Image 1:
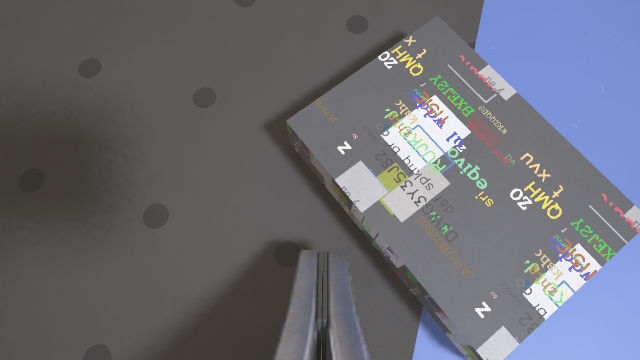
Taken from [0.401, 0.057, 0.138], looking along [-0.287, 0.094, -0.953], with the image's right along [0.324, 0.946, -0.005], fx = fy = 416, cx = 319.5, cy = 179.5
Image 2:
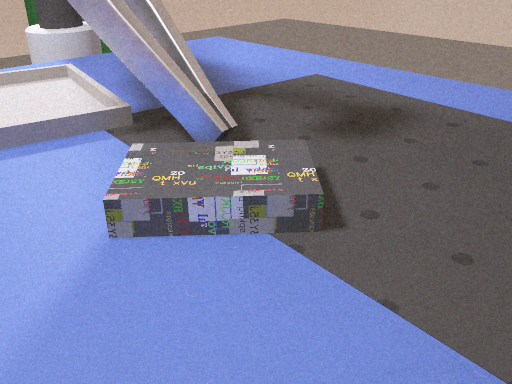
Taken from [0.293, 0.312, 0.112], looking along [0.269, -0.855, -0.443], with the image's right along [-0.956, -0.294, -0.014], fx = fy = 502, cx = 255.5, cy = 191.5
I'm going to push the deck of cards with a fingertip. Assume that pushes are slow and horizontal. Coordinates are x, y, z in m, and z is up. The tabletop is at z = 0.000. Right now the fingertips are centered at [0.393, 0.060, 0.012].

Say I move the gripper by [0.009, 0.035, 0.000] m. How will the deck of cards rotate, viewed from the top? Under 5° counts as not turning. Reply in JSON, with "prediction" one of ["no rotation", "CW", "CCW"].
{"prediction": "CCW"}

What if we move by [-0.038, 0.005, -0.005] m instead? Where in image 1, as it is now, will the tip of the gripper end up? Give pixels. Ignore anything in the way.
[299, 166]

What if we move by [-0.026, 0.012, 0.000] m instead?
[330, 187]
